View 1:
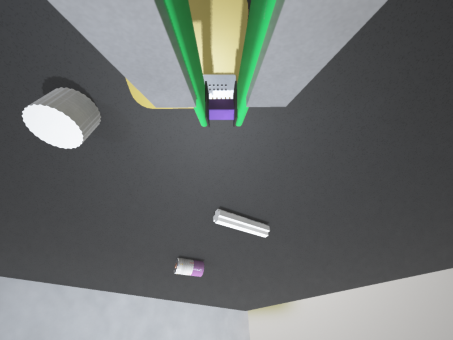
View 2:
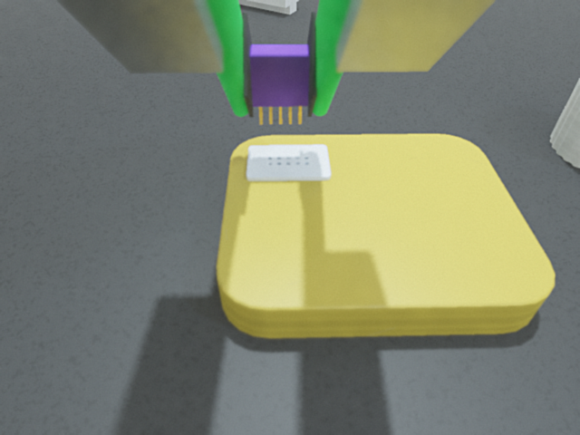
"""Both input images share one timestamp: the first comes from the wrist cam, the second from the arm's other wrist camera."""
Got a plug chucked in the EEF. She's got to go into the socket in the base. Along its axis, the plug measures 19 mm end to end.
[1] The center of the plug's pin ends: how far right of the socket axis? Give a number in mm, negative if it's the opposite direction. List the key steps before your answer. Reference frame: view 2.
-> Leading end at [280, 120], socket at [288, 160]
Gap along the axis ≈ 10.5 mm
Pushed straight in, it lands at [281, 153]
Its miss has a component of 7.2 px left
Scale that way ≈ 3.58 px/mm
Offset = 7.2 / 3.58 = 2.0 mm
=> -2.0
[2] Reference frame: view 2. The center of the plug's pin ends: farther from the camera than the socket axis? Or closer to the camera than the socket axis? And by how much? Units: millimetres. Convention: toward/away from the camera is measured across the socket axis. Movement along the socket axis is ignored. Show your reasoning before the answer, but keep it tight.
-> View 2: leading end at [280, 120], socket at [288, 160]
View 1: leading end at [221, 99], socket at [217, 87]
Let g be the gap along the axis, d the offset away from view 2's camera, and s the offset to the right in view 2
s ≈ -2.0 mm
In view 2 it looks 10.4 mm out along the axis: 0.81 g + 0.59 d + 0.01 s = 10.4
In view 1 it looks 6.7 mm out along the axis: 0.35 g + 0.94 d + 0.03 s = 6.7
Solving: g = 10.5 mm, d = 3.3 mm
=> farther, 3.3 mm
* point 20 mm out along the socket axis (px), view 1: [217, 101]
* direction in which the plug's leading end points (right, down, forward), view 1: [-0.02, -0.70, 0.71]
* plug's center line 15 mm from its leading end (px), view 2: [279, 65]
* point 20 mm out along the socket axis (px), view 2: [288, 93]
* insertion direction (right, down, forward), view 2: [0.00, 0.72, 0.69]
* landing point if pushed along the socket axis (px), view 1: [221, 92]
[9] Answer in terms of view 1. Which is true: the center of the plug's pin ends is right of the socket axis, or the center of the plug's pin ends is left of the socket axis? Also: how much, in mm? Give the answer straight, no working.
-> right, 2.0 mm
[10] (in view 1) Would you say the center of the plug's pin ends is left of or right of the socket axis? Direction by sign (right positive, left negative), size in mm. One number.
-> +2.0
